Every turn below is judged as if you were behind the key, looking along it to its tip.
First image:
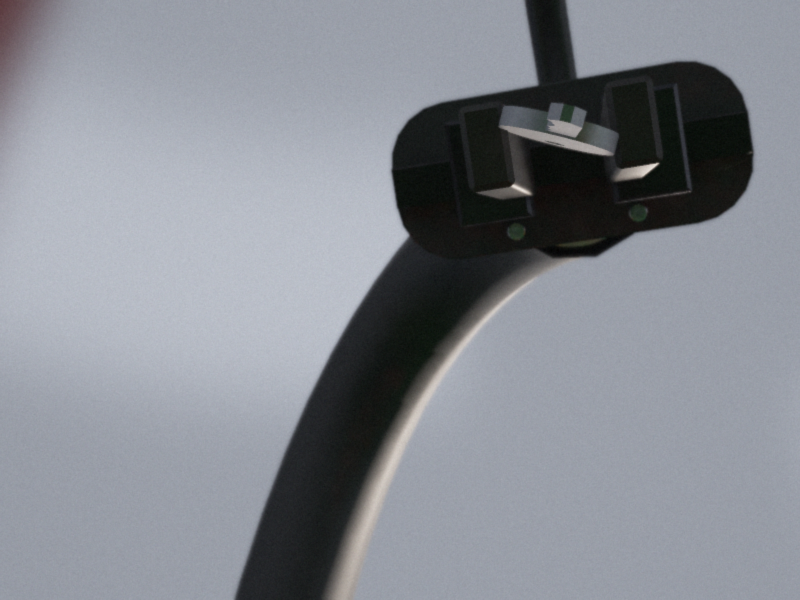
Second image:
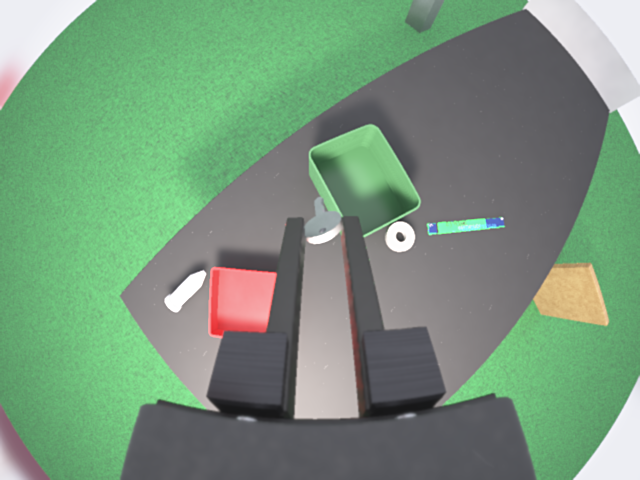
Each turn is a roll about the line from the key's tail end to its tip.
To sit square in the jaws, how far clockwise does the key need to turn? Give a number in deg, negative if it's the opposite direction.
23
